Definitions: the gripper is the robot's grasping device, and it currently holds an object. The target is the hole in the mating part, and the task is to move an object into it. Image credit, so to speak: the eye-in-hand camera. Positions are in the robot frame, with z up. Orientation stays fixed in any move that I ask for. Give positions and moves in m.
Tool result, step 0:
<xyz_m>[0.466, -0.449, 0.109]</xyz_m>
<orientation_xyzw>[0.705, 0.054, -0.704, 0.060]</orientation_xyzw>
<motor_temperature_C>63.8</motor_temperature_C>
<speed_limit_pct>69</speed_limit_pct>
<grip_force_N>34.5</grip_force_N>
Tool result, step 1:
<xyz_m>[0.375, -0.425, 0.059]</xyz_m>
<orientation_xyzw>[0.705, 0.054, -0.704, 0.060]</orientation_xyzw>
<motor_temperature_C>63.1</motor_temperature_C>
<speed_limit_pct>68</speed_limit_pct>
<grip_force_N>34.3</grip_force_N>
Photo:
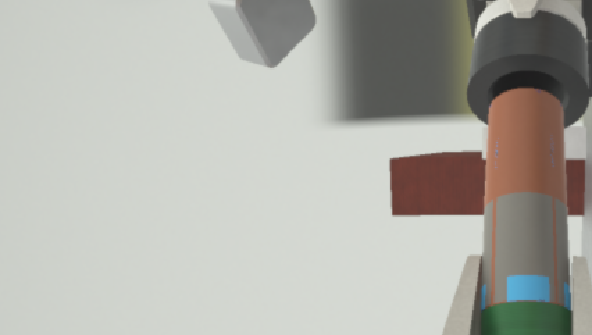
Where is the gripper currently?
[0.375, -0.425, 0.059]

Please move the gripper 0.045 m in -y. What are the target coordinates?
[0.375, -0.470, 0.059]

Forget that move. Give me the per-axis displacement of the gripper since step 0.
[-0.091, 0.024, -0.050]
